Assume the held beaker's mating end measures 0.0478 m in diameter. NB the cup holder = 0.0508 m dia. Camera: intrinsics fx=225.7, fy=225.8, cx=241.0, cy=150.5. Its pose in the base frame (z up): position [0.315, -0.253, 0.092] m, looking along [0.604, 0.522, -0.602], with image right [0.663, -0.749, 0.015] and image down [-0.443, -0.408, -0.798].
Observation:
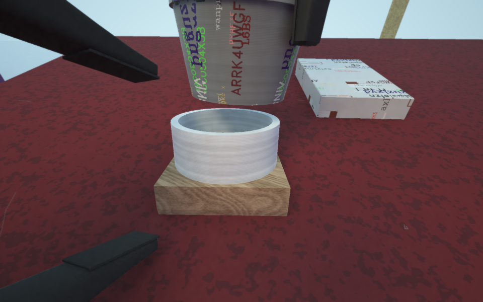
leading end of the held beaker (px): (238, 94)
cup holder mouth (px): (226, 118)
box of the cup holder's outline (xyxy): [178, 109, 272, 132]
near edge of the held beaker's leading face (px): (239, 105)
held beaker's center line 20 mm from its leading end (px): (239, 53)
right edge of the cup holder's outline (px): (272, 119)
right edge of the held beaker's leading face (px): (282, 96)
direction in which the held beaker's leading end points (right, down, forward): [-0.05, 0.91, 0.41]
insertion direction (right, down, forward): [-0.02, 0.93, 0.38]
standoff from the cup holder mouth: 13 mm
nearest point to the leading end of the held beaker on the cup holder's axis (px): (225, 94)
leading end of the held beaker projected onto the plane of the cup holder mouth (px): (238, 118)
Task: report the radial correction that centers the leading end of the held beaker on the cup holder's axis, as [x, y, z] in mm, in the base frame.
[-4.8, 4.5, 0.2]
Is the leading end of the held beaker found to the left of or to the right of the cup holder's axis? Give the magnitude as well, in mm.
7 mm right
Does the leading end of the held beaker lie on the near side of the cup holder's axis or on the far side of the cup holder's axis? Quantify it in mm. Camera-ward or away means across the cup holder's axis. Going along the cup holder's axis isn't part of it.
Can't tell exactly from this view: somewhere between 5 mm to the near side and 5 mm to the far side. I'd look again from closer, or from another side.
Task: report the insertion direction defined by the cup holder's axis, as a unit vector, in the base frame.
[-0.19, -0.17, -0.97]
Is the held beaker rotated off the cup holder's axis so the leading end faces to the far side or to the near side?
far side
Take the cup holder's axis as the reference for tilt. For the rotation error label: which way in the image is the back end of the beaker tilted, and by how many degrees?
Right, 2°
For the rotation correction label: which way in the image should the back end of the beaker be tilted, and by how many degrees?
Left, 2°
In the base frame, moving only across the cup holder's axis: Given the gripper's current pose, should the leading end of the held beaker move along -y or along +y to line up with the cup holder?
+y
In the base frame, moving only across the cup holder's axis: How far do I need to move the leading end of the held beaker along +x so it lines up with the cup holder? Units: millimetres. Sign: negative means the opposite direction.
-5
